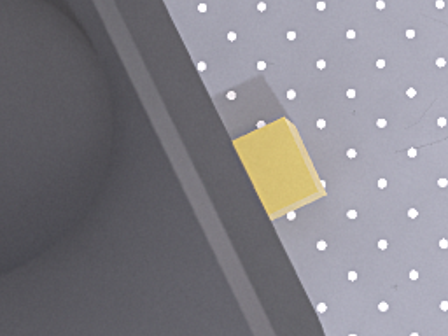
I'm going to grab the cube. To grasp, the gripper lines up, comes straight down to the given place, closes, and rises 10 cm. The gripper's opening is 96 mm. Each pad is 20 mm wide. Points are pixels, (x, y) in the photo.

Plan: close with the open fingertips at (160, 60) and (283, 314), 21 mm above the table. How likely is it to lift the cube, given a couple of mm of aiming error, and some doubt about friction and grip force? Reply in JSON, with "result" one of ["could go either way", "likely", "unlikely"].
{"result": "likely"}
